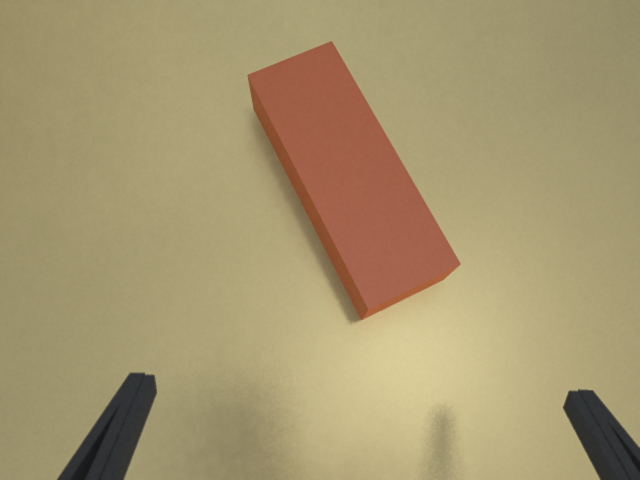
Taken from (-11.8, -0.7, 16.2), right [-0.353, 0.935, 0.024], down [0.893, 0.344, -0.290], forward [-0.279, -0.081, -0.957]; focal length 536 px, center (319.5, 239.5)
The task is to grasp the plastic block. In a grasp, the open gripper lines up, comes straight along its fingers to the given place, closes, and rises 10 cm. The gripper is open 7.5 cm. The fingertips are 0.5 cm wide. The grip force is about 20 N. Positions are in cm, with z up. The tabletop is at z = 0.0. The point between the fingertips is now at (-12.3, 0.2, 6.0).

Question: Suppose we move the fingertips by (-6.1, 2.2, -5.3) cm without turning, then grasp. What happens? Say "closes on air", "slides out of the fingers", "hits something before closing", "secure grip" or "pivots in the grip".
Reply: hits something before closing

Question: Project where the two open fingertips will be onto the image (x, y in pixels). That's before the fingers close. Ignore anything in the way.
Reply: (355, 221) and (599, 231)

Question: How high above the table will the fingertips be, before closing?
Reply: 0.7 cm
